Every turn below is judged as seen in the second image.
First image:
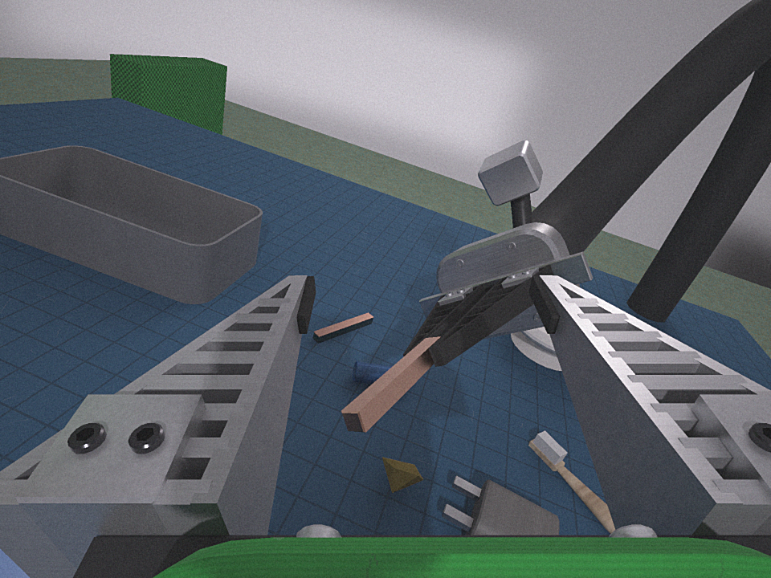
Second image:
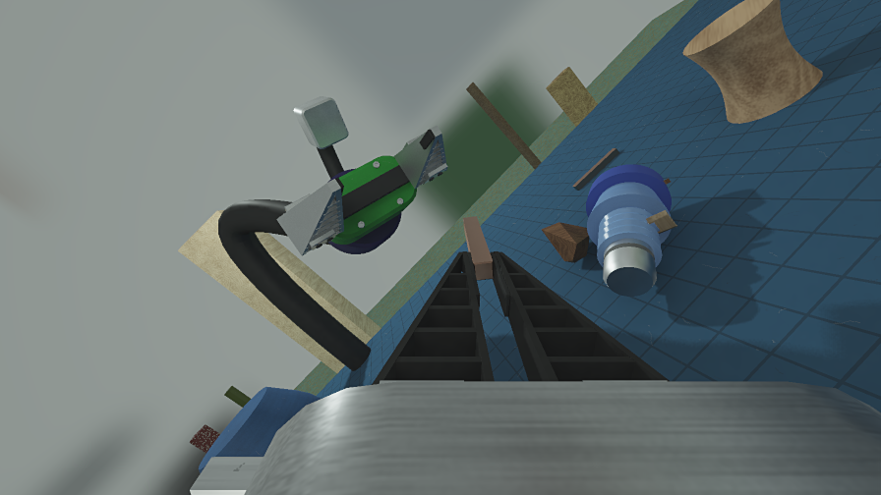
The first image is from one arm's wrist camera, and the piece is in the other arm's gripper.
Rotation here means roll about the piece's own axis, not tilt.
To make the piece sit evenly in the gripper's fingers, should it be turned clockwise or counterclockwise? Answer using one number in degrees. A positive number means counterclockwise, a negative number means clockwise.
-7.0
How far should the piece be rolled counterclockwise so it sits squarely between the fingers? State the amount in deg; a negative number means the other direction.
-7.0
